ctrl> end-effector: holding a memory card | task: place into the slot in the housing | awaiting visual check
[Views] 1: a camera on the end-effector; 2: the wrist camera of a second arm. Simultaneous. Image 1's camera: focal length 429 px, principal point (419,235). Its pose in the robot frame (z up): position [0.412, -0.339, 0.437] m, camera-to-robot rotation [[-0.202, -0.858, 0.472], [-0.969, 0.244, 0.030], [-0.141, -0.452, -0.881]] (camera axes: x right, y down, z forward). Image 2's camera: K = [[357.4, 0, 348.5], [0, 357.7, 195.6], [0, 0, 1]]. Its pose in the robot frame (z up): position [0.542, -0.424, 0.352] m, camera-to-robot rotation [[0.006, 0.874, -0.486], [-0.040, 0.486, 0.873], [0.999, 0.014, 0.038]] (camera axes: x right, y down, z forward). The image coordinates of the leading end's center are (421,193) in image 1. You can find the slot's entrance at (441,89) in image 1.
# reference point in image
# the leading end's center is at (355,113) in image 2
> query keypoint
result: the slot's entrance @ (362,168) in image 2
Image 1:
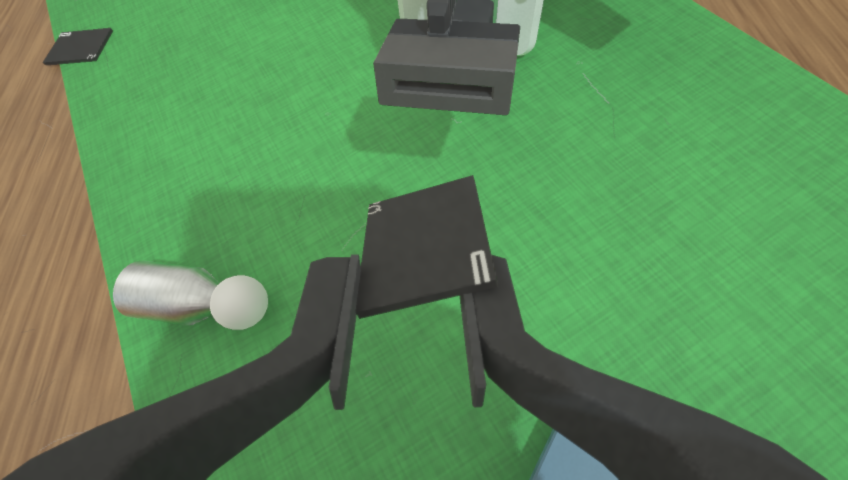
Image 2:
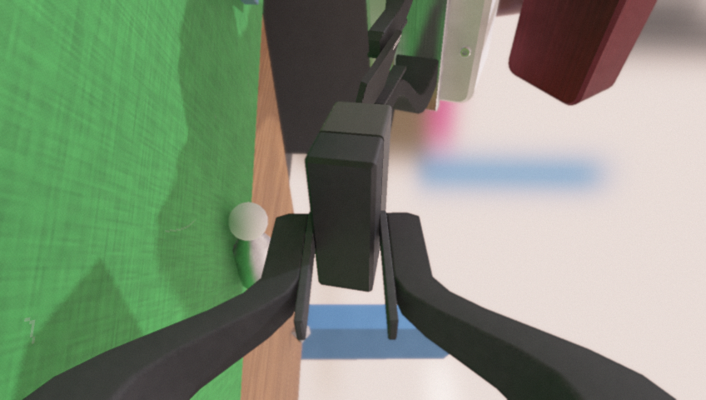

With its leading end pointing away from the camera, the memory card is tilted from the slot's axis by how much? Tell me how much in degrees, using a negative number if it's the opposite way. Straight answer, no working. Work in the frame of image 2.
16.1
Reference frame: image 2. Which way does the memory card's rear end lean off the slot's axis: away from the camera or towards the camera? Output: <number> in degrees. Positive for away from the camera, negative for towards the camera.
-16.1
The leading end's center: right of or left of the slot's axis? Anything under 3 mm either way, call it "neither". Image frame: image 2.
left
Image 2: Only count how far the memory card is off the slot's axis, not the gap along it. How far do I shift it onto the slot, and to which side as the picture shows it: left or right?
7.1 mm to the right
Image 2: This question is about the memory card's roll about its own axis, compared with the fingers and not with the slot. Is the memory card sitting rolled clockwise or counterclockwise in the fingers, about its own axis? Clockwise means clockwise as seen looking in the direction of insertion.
counterclockwise
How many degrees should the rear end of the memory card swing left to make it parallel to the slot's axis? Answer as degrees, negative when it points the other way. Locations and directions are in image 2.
7.8
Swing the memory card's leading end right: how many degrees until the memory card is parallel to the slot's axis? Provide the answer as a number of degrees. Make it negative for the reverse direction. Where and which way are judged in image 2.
7.8
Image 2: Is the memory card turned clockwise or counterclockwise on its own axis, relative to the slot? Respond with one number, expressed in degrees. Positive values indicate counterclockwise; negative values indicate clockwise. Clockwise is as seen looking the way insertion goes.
16.7
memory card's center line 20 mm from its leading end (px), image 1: (423,252)
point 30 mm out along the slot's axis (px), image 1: (417,170)
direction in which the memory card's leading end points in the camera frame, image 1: [-0.01, -0.62, 0.78]
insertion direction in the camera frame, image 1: [0.20, -0.76, 0.61]
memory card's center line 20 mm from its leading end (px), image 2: (378,78)
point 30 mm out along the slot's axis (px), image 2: (379,115)
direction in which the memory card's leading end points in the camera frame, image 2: [-0.40, 0.73, -0.56]
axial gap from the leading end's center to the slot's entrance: 29.3 mm
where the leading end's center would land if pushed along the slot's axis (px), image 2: (334,164)
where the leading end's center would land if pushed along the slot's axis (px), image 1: (443,114)
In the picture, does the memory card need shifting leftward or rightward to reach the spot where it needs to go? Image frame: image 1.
It needs shifting leftward.
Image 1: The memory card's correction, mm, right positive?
-2.2 mm
